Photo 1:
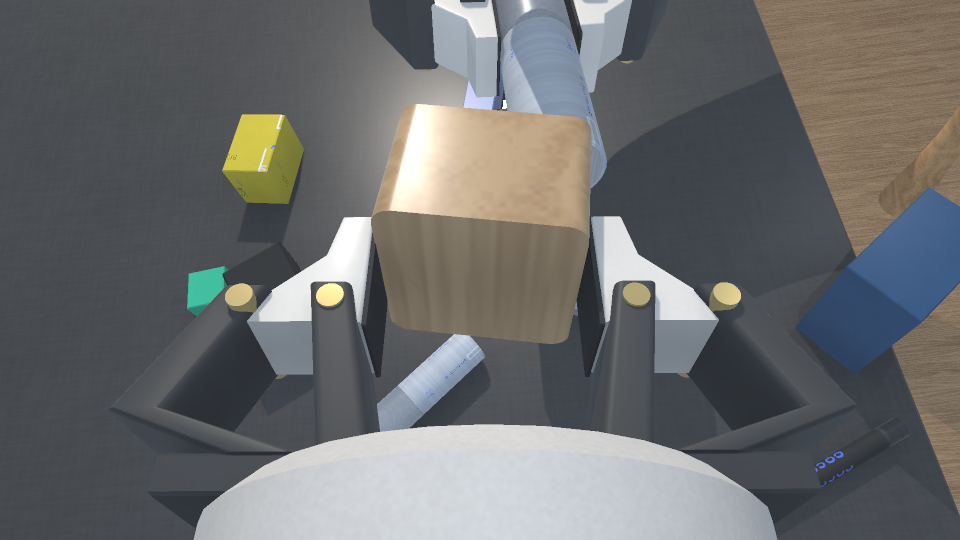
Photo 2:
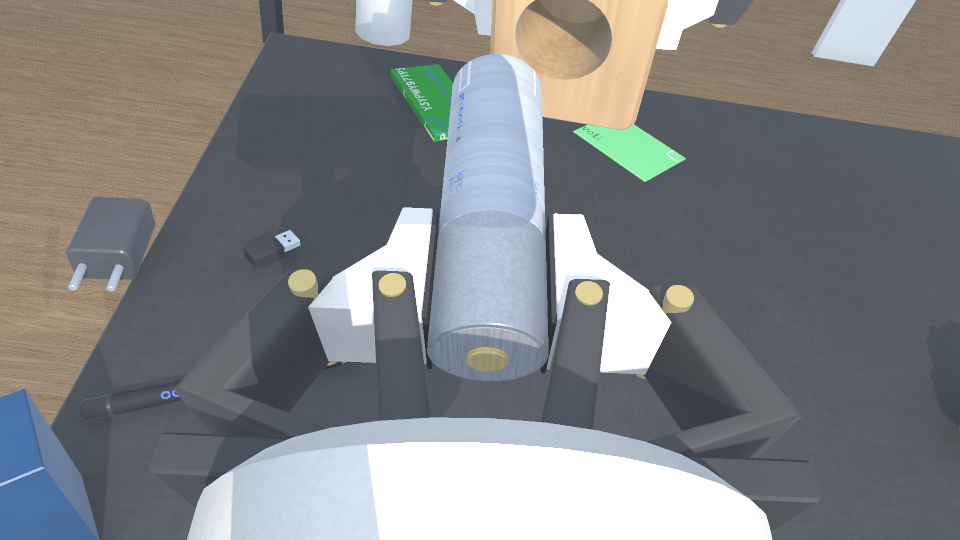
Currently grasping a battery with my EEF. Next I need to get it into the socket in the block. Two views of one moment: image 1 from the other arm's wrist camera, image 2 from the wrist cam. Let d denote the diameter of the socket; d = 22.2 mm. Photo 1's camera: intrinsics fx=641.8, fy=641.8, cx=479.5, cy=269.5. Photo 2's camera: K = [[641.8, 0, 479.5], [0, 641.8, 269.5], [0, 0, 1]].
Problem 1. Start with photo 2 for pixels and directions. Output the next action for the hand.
Tilt the battery's tail end 11° to the left, pivoting on its tip. Shift the battery 11.1 mm to the right and 12.1 mm nearer to the camera. Then slide it straight in.
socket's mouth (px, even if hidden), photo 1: (504, 162)
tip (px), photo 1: (562, 170)
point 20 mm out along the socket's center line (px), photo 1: (512, 101)
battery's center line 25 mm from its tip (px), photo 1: (547, 101)
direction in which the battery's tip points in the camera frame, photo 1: [0.07, 0.80, -0.59]
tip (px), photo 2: (496, 91)
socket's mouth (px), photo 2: (562, 38)
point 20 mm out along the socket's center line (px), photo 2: (548, 93)
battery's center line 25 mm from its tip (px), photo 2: (494, 167)
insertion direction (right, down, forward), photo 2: [0.23, -0.79, 0.57]
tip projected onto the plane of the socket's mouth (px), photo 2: (505, 67)
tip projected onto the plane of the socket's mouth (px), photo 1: (560, 200)
